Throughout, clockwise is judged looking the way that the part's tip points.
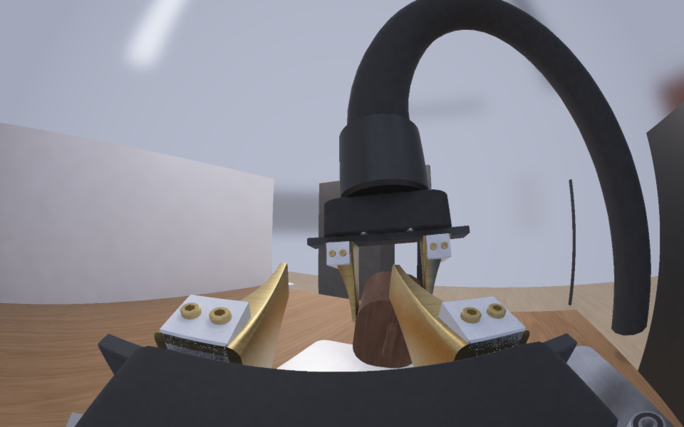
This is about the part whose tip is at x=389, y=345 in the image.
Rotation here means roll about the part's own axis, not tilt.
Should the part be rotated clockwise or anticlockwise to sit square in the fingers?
Clockwise
